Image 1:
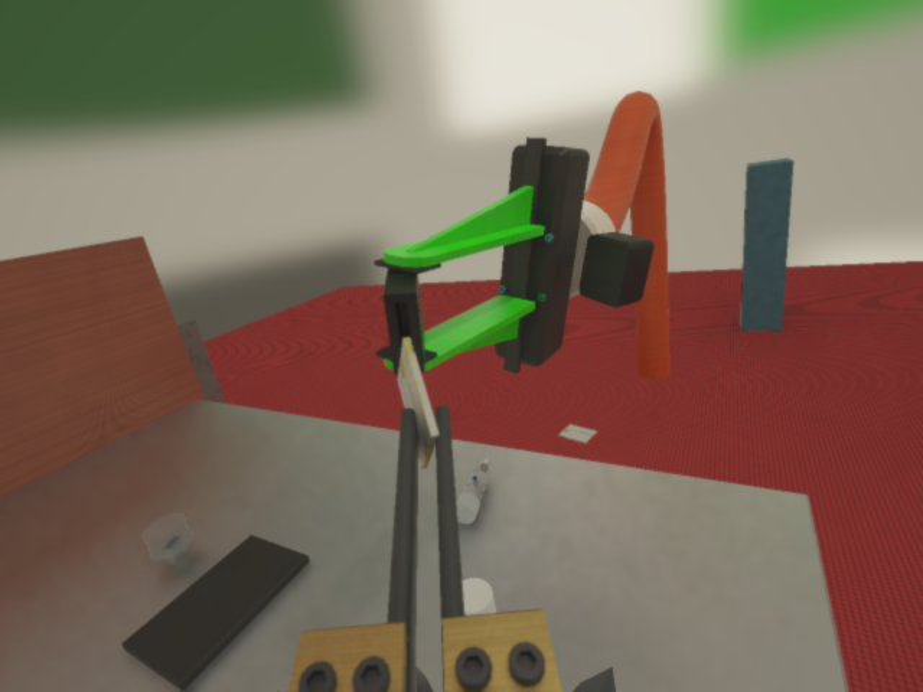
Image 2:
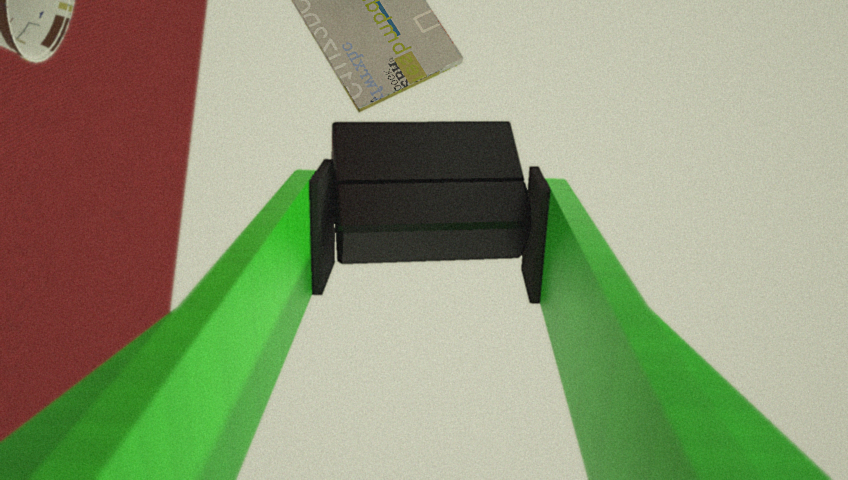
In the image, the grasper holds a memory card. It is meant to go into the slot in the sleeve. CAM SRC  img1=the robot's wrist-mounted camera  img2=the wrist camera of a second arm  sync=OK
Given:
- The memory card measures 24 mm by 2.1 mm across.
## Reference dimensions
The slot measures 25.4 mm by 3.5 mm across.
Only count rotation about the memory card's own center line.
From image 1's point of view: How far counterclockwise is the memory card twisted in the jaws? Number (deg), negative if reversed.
-11
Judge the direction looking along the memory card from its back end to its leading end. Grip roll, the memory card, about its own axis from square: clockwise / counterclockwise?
Clockwise
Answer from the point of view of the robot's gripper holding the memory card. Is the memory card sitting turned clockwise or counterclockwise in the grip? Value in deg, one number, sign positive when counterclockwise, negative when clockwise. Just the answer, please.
-11
